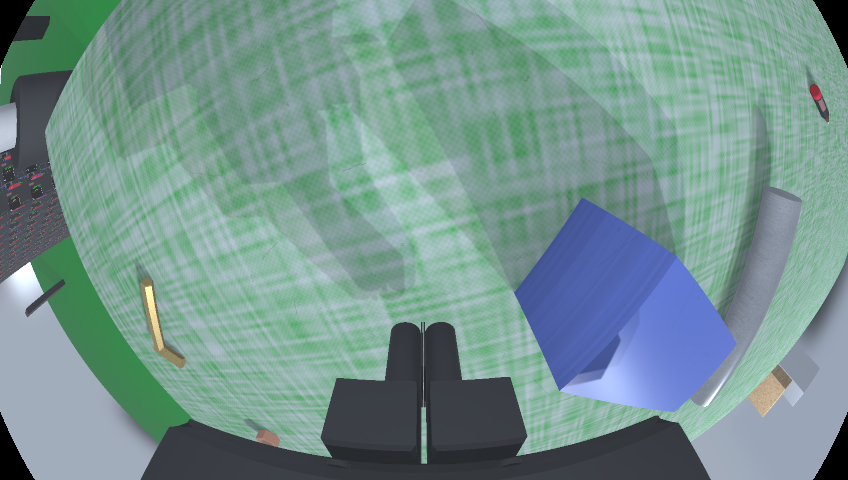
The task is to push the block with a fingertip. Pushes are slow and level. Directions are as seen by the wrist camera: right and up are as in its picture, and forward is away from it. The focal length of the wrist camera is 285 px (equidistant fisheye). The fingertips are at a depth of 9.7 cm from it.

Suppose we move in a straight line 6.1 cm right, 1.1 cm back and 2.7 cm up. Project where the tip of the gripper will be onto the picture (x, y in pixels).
[596, 271]

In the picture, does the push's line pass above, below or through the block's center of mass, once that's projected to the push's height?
Above it

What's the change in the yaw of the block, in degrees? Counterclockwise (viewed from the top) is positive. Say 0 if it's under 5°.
-29
